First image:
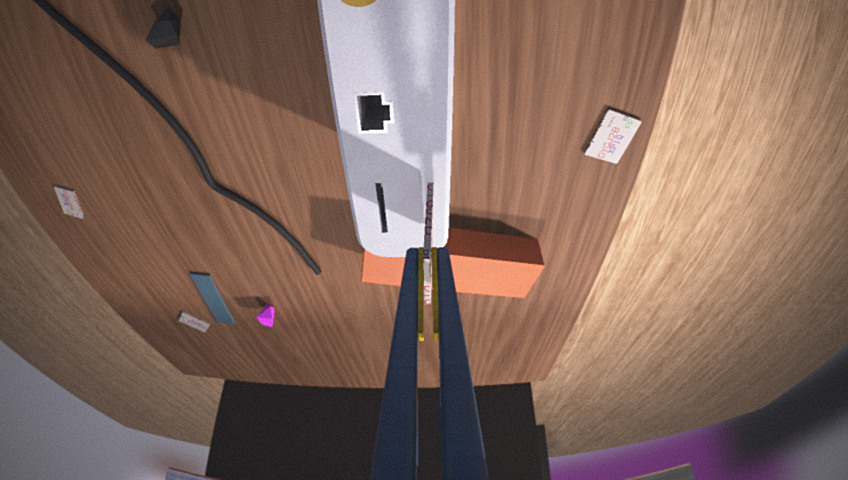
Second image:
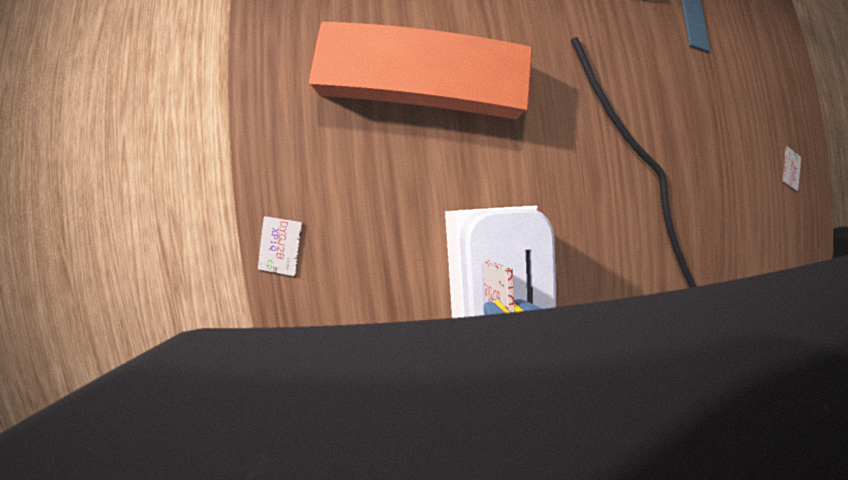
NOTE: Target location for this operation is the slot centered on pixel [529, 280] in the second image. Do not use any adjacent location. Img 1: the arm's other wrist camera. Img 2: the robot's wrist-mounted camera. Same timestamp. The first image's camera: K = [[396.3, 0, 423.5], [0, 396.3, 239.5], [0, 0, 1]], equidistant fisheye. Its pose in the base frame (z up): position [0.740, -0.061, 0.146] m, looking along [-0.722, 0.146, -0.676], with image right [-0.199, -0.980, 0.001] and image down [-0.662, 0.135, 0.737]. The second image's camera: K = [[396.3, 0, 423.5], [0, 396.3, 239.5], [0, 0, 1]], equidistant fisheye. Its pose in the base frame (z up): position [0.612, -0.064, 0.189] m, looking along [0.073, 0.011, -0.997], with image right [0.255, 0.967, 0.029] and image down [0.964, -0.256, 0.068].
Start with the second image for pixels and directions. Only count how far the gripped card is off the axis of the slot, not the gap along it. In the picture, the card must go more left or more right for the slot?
More right
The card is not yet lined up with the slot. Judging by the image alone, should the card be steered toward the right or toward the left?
Toward the right
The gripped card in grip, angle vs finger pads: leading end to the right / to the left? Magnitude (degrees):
Left, 3°
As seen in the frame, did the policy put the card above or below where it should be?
Below
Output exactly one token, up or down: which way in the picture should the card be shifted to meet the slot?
up
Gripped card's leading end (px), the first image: (430, 208)
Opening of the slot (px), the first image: (381, 209)
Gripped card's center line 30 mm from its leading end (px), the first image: (427, 278)
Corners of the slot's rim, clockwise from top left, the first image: (375, 183), (382, 183), (388, 232), (381, 232)
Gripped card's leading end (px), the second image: (487, 291)
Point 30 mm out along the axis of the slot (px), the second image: (556, 296)
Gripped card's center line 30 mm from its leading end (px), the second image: (509, 307)
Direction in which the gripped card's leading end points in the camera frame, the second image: [-0.07, -0.04, 1.00]
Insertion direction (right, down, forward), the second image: [-0.03, -0.07, 1.00]
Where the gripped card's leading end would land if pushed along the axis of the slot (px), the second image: (486, 290)
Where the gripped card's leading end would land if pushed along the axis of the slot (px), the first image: (430, 203)
